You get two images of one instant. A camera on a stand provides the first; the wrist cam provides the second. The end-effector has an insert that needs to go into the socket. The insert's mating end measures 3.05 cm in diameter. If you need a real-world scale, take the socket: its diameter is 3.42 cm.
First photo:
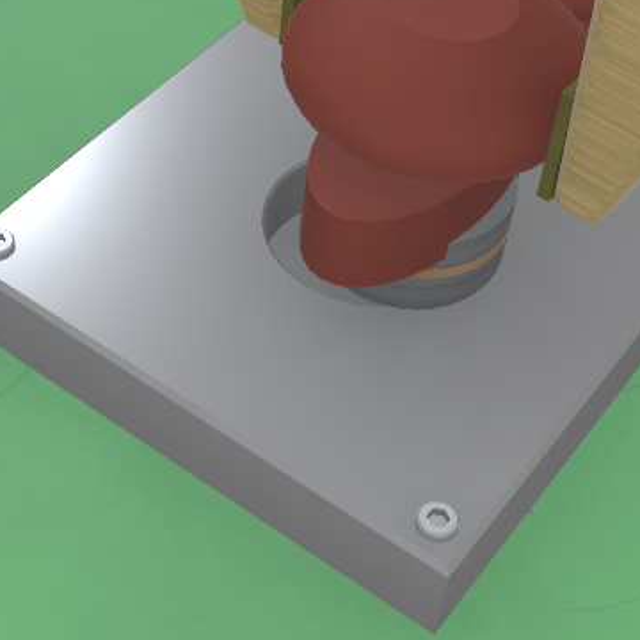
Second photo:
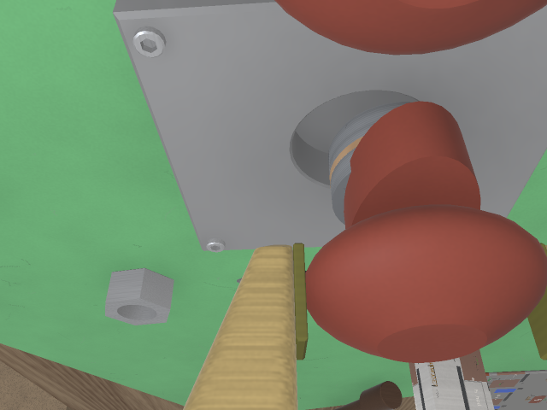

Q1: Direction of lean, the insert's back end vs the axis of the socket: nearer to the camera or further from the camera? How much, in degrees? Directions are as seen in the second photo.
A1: 1.3° nearer

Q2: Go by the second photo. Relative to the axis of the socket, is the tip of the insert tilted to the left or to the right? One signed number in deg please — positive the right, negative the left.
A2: -0.4

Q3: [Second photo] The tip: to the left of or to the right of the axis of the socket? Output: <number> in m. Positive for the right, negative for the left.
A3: 0.0064

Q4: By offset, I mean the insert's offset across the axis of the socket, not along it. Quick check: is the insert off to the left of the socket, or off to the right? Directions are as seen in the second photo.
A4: It's off to the right.
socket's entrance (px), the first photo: (371, 223)
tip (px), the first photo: (405, 241)
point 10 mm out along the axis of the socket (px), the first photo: (378, 179)
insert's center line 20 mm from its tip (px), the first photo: (422, 148)
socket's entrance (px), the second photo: (363, 147)
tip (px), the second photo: (392, 148)
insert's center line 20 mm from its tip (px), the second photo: (405, 217)
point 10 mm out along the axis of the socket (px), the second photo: (368, 180)
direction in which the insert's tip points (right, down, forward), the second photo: [0.00, -0.80, 0.60]
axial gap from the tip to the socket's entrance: 0.0005 m
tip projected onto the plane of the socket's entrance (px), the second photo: (391, 146)
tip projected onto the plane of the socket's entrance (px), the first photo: (405, 244)

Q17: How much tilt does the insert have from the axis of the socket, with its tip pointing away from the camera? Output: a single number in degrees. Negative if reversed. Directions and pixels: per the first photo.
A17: -1.2
